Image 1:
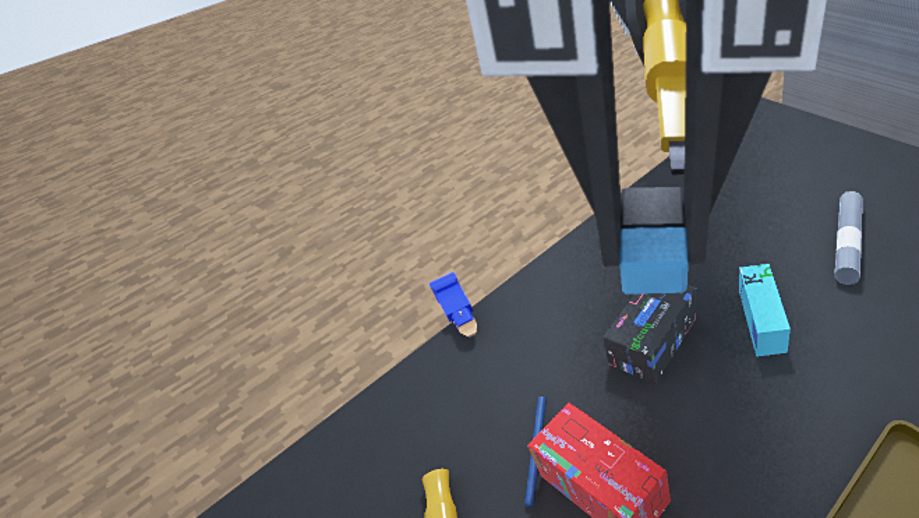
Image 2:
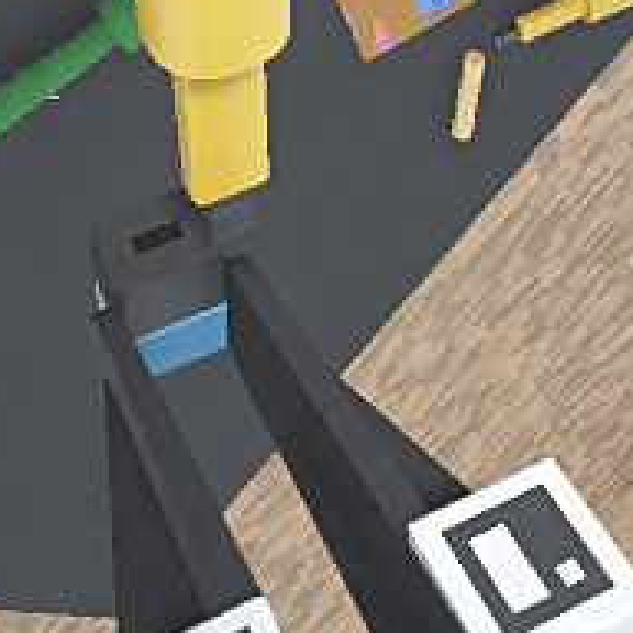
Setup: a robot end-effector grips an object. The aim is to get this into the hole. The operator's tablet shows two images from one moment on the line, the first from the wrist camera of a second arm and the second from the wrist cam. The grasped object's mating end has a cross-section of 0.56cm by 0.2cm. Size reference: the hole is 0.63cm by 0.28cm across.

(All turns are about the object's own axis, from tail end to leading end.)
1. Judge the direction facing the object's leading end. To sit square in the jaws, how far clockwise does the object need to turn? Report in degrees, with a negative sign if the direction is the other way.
-22
